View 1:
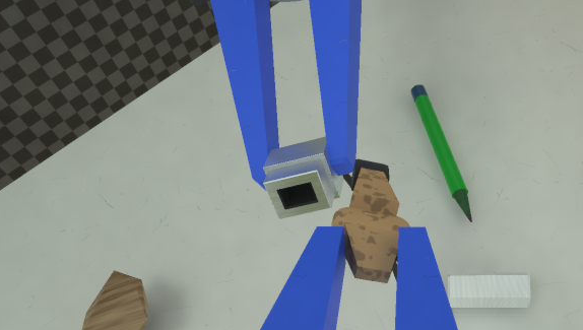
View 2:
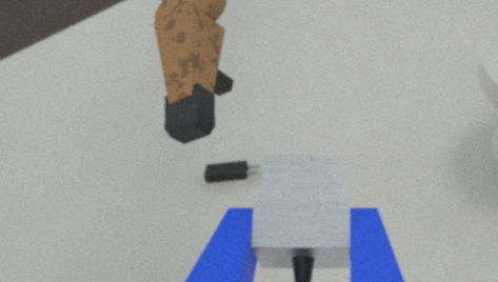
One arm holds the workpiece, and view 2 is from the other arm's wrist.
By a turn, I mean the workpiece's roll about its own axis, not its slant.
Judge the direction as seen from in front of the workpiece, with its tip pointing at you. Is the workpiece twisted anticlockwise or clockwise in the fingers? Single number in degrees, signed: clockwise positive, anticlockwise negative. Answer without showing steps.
-14
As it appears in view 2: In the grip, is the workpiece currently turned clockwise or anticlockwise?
anticlockwise
